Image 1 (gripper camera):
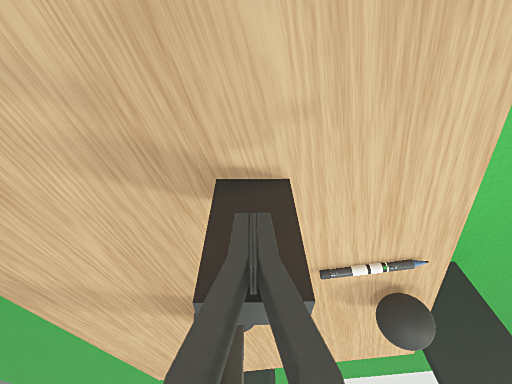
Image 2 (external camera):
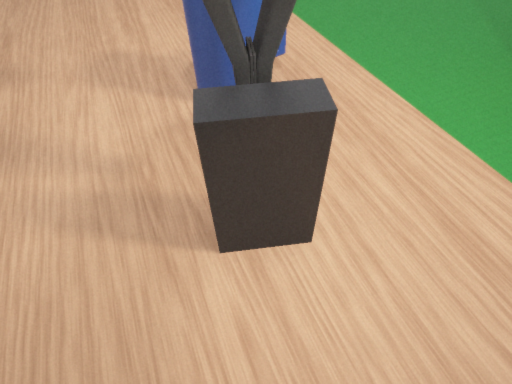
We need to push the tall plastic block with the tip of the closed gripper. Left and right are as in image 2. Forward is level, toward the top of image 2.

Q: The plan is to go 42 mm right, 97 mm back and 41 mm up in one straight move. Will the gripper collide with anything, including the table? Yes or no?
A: Yes
